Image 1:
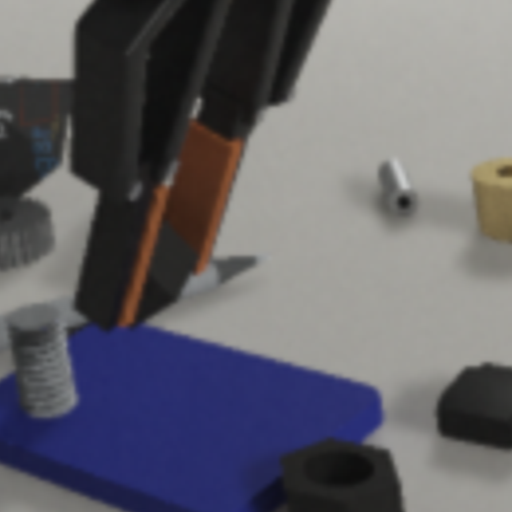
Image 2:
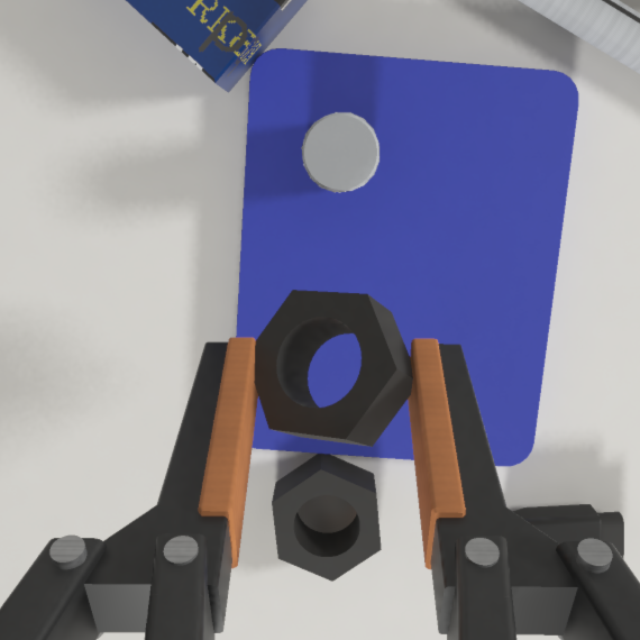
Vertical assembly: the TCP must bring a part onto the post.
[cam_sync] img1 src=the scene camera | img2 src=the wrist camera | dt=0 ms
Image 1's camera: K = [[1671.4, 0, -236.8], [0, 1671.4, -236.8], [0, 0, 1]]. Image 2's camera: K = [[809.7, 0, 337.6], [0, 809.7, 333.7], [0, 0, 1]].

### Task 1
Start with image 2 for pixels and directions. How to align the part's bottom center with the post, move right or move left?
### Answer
Left

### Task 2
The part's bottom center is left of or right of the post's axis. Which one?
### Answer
Right

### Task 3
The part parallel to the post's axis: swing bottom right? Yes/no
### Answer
No

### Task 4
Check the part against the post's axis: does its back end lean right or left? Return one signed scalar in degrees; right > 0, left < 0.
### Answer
-23

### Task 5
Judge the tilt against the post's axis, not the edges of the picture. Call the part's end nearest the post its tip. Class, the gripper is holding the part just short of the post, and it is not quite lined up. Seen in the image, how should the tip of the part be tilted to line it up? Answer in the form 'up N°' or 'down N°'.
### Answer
up 23°

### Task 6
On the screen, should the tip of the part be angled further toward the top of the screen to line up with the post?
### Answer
Yes

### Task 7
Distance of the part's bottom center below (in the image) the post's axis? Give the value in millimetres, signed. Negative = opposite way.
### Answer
41.8

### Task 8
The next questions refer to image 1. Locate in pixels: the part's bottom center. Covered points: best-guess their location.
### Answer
[156, 287]

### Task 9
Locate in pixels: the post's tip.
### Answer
[33, 314]

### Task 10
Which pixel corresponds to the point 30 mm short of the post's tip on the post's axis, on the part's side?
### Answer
[16, 210]

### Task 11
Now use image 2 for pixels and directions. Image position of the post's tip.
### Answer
[340, 152]

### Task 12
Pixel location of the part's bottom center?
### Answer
[346, 375]

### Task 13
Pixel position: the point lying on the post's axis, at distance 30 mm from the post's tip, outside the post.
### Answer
[342, 149]

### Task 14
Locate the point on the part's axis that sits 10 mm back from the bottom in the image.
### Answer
[326, 365]

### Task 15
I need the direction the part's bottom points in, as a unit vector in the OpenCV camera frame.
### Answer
[0.38, 0.22, 0.90]

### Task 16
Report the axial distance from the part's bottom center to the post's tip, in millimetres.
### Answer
14.9

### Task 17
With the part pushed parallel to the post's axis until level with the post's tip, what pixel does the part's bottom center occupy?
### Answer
[345, 357]

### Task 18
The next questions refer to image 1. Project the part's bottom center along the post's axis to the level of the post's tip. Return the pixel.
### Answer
[165, 342]
